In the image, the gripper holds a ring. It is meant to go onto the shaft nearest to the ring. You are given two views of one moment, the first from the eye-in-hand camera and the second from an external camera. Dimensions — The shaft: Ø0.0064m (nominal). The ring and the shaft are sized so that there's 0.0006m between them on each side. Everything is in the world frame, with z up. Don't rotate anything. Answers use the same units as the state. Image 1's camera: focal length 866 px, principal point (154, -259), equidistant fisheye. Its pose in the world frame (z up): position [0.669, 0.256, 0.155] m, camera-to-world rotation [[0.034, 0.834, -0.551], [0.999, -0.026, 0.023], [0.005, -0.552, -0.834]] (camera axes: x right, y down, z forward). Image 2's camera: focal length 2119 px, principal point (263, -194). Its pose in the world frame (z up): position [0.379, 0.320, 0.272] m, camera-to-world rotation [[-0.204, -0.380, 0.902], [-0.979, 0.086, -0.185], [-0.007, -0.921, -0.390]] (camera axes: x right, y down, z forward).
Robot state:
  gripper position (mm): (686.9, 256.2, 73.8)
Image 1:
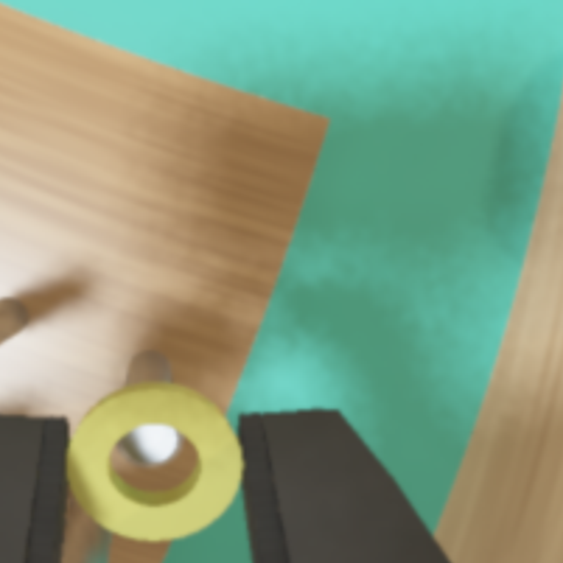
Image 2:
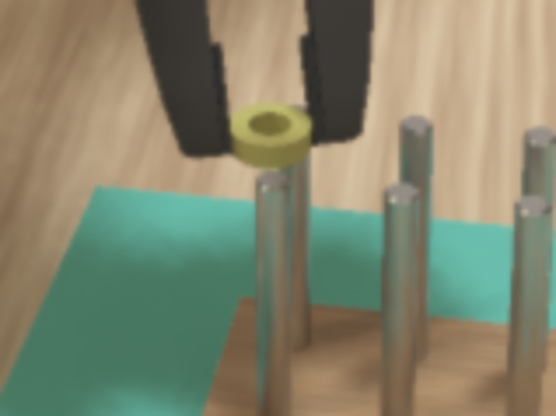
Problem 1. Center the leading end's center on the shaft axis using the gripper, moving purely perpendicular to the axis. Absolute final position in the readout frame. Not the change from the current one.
(686.9, 255.7, 73.8)
